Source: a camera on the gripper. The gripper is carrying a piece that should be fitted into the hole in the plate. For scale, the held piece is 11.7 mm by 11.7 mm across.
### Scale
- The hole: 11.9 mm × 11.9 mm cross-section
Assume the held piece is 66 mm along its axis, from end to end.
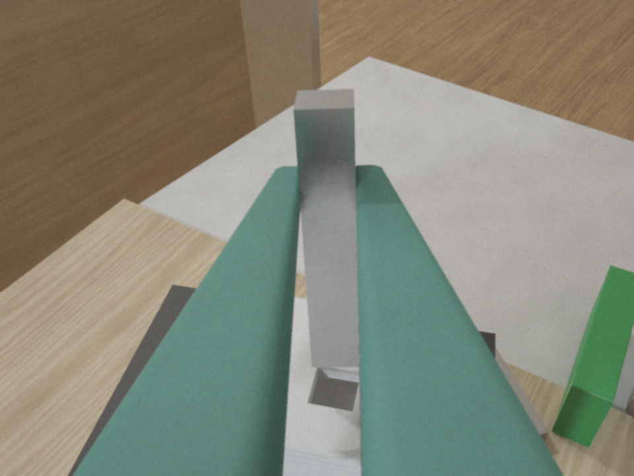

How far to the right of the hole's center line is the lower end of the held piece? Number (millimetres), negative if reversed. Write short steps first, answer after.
Lower end at (335, 351), hole at (334, 387)
Gap along the axis ≈ 9.5 mm
Pushed straight in, it lands at (336, 372)
Its miss has a component of 2.2 px right
Scale that way ≈ 3.79 px/mm
Offset = 2.2 / 3.79 = 0.6 mm
=> 0.6

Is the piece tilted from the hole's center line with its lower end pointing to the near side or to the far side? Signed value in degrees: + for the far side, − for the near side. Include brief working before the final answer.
Lower end at (335, 351)
50 mm back along its center line: (328, 173)
If it were straight, that would be at (330, 198)
The difference has a component of 29.3 px to the far side
At about 2.99 px/mm, that's 29.3 / 2.99 = 9.8 mm
Its rear end leans asin(9.8 / 50) = 11° that way, so its lower end points to the near side
=> -11

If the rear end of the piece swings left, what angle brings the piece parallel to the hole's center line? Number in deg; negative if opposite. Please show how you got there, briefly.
Lower end at (335, 351)
50 mm back along its center line: (328, 173)
If it were straight, that would be at (330, 198)
The difference has a component of 2.1 px left
At about 4.87 px/mm, that's 2.1 / 4.87 = 0.4 mm
Its rear end leans asin(0.4 / 50) = 0° that way
=> 0

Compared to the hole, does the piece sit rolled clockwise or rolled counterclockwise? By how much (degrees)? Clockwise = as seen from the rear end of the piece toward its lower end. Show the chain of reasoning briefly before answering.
Across its lower end, its midline runs from (312, 351) to (358, 351)
Matched to the hole, that would run from (313, 348) to (358, 354)
So it's rolled about 11° counterclockwise
=> 11° counterclockwise

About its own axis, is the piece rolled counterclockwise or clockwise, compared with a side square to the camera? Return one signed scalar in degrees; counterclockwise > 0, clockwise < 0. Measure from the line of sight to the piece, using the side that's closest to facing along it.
-3

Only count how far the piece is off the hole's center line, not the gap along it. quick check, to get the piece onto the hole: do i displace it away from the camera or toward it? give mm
toward the camera, 4.5 mm

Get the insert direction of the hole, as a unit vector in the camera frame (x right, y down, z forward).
[0.04, 0.73, 0.68]

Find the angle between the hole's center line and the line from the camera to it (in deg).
33

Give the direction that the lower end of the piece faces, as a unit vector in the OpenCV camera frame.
[0.05, 0.85, 0.52]
